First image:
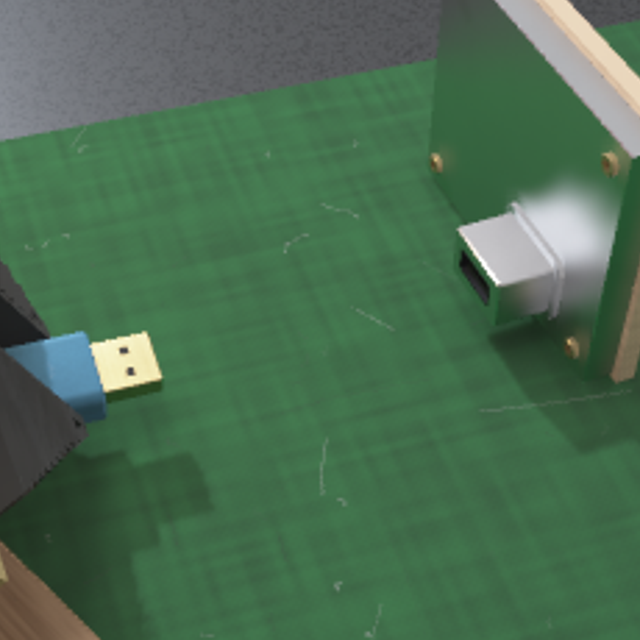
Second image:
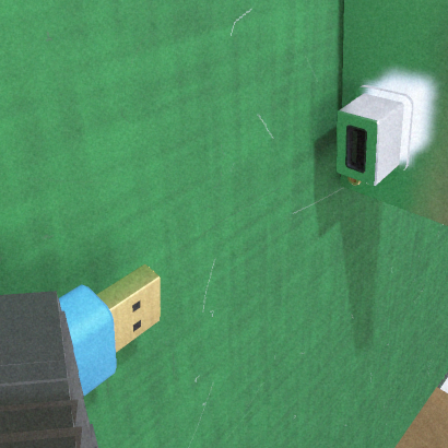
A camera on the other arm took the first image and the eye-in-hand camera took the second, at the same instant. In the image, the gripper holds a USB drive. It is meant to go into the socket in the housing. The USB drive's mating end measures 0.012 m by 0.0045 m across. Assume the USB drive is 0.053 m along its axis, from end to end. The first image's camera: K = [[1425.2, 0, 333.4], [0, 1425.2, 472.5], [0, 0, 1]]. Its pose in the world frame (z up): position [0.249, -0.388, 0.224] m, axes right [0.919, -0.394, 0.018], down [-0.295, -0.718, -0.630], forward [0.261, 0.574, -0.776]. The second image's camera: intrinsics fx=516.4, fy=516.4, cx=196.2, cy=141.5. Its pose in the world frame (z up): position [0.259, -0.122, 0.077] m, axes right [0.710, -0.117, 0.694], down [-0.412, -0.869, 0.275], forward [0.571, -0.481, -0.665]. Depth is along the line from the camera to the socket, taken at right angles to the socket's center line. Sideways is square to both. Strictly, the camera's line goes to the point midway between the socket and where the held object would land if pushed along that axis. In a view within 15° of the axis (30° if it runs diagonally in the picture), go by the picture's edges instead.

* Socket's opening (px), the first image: [474, 277]
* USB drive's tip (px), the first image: [155, 361]
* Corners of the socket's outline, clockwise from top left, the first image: [462, 250], [489, 287], [486, 304], [460, 267]
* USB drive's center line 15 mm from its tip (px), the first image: [82, 378]
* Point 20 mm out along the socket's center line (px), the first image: [389, 302]
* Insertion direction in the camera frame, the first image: [0.92, -0.30, 0.26]
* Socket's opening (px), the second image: [355, 149]
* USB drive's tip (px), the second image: [153, 292]
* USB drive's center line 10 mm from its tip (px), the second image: [109, 321]
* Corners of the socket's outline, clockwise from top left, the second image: [348, 126], [365, 131], [363, 171], [347, 166]
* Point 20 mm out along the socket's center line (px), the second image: [312, 183]
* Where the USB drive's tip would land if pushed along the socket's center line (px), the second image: [354, 138]
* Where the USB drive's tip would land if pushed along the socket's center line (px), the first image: [468, 270]

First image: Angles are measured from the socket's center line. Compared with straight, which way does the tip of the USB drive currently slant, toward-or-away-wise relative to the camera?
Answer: Toward the camera

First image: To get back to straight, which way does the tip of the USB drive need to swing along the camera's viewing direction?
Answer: Away from the camera

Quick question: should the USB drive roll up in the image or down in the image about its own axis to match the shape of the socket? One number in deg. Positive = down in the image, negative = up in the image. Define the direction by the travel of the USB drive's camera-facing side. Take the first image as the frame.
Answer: -9.1

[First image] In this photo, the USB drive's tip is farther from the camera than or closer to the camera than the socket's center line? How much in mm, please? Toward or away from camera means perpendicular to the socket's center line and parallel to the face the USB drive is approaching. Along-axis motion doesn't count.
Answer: 2.5 mm farther

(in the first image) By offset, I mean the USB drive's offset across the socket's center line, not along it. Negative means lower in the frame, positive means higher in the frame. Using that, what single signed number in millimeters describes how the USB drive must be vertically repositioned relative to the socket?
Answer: -1.7 mm

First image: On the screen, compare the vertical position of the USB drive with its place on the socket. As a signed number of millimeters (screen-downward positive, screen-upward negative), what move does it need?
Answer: +1.7 mm

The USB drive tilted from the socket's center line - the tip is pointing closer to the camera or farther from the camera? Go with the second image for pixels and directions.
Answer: Farther

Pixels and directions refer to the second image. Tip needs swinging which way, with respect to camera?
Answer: Toward the camera.
